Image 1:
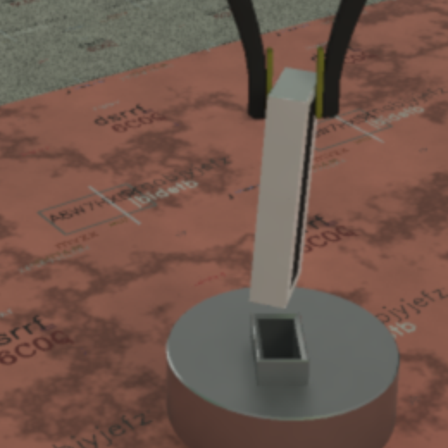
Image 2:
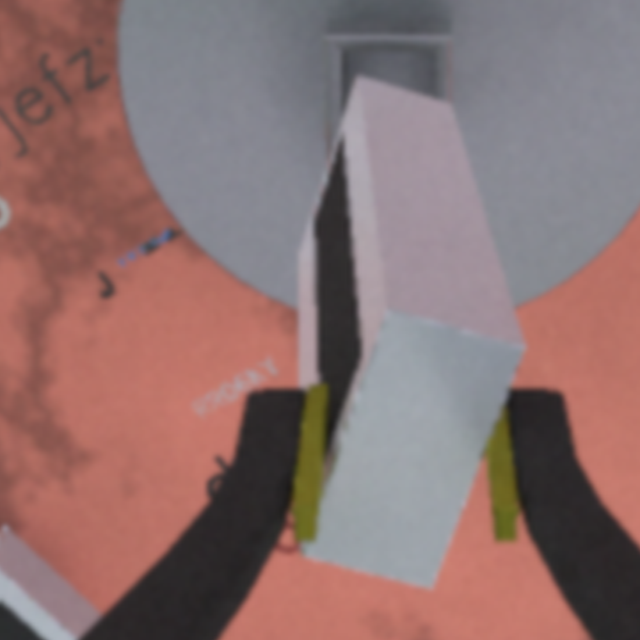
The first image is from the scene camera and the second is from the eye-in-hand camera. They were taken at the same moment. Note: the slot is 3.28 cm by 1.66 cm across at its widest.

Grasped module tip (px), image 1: [275, 287]
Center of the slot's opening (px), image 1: [279, 335]
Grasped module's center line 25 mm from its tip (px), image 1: [280, 237]
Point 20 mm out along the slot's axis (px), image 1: [280, 297]
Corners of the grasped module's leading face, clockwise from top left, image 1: [266, 265], [300, 273], [285, 309], [249, 301]
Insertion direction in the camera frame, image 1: [0.02, 0.92, 0.39]
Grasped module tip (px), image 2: [373, 179]
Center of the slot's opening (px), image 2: [388, 142]
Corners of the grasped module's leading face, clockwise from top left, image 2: [357, 74], [450, 103], [389, 278], [299, 252]
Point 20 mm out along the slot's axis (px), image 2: [387, 177]
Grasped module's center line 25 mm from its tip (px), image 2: [380, 230]
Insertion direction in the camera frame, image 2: [0.00, -0.37, 0.93]
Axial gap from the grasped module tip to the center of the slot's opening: 24.6 mm
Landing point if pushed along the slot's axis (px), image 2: [376, 135]
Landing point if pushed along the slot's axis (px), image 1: [274, 334]
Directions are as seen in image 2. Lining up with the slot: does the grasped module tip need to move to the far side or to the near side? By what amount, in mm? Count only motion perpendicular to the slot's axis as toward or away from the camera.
Far side, 1.2 mm
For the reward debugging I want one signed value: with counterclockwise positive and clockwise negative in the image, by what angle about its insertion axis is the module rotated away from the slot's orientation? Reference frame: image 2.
-18°
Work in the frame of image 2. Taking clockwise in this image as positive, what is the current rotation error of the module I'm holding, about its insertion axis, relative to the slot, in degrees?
+18°
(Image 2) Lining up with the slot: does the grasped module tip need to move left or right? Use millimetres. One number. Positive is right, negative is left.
2.3
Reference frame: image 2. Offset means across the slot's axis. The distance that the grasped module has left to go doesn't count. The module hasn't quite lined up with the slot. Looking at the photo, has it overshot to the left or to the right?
It has overshot to the left.
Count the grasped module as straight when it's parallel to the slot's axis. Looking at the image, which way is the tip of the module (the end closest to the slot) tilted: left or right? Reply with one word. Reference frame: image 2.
left
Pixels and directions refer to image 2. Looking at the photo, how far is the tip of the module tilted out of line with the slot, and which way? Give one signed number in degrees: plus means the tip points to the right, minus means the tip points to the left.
-3°
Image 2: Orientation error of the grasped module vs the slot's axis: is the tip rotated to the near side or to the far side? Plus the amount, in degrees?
0°
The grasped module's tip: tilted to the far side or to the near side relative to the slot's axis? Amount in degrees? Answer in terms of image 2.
0°
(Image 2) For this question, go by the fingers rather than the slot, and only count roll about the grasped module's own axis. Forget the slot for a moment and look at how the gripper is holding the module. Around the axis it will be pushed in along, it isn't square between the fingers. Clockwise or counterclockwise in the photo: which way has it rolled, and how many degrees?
clockwise, 18 degrees
